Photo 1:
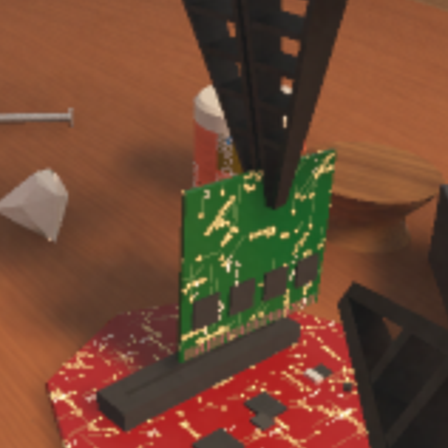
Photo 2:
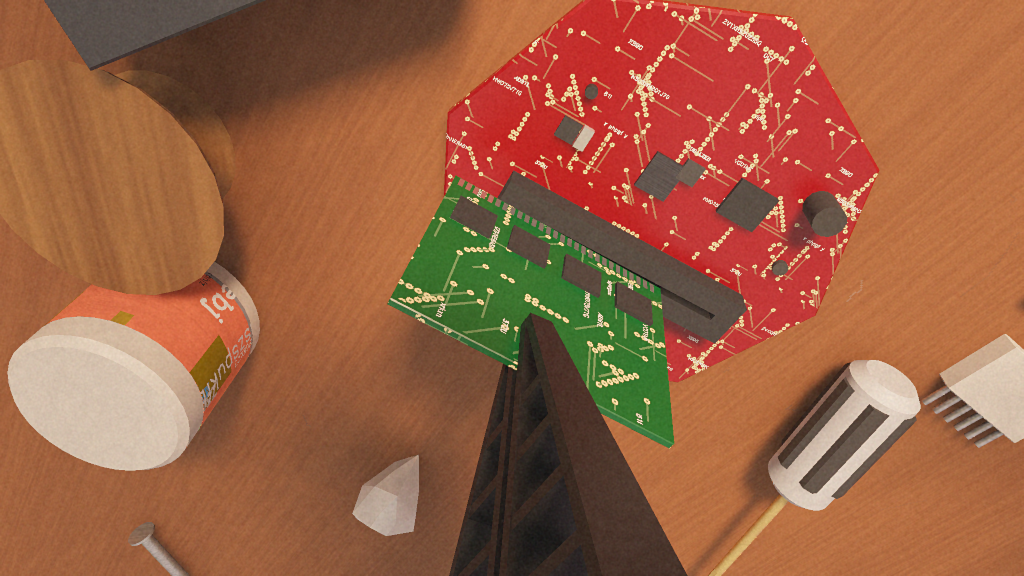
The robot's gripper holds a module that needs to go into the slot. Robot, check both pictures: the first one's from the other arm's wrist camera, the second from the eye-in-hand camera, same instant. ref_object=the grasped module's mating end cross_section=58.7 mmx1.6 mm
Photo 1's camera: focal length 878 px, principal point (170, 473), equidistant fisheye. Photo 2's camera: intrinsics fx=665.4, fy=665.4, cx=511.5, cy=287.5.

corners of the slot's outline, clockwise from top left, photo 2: (522, 212), (713, 314), (708, 319), (518, 218)
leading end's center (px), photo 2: (559, 235)
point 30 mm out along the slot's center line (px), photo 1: (205, 270)
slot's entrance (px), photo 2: (618, 267)
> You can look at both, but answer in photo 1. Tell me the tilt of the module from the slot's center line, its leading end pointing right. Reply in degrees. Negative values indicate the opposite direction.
-1.5
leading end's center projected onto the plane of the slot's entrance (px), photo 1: (250, 335)
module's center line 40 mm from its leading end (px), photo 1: (261, 214)
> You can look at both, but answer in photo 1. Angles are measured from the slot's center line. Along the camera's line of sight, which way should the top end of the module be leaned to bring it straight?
Toward the camera
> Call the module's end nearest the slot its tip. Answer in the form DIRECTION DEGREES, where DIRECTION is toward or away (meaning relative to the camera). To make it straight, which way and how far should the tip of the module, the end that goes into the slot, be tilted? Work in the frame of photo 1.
away 1.5
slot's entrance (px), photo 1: (204, 355)
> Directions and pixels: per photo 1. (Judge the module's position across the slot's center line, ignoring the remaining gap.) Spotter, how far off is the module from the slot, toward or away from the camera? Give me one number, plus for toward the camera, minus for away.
-11.6 mm
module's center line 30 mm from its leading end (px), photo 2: (548, 302)
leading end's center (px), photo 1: (251, 329)
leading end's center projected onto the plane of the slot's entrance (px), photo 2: (559, 231)
